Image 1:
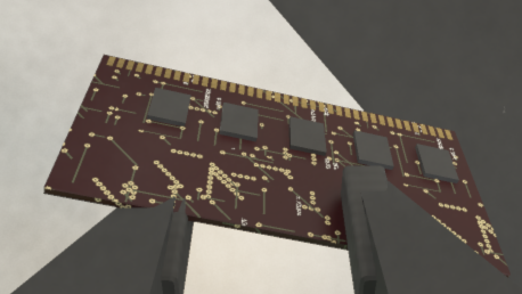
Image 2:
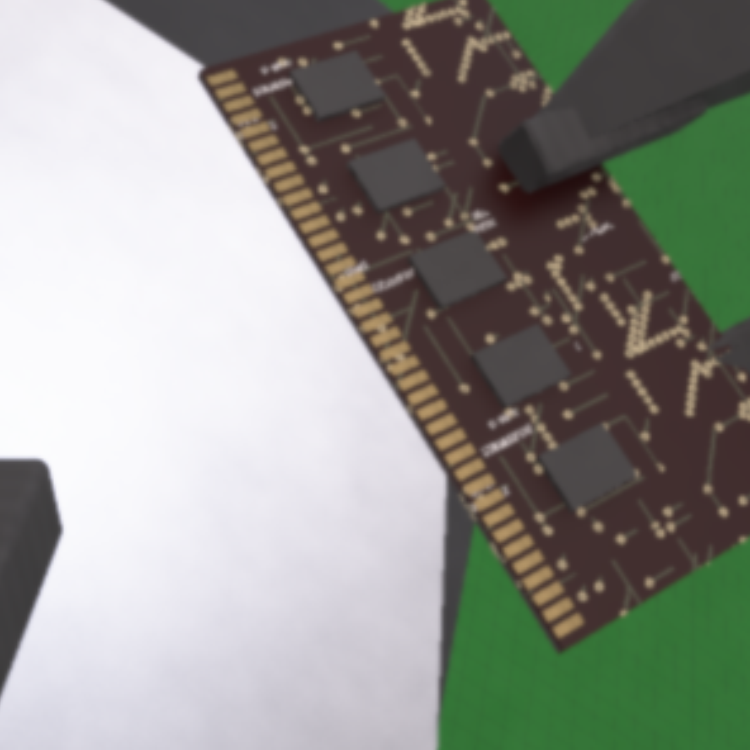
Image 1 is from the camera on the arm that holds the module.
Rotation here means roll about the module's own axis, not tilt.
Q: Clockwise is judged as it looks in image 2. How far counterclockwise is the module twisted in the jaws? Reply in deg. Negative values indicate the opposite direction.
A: 14
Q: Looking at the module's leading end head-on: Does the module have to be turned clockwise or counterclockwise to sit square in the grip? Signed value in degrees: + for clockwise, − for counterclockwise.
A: 14
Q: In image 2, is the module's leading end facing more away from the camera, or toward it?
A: Toward
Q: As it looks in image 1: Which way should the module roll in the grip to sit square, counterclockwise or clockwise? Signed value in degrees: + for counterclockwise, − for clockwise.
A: 14
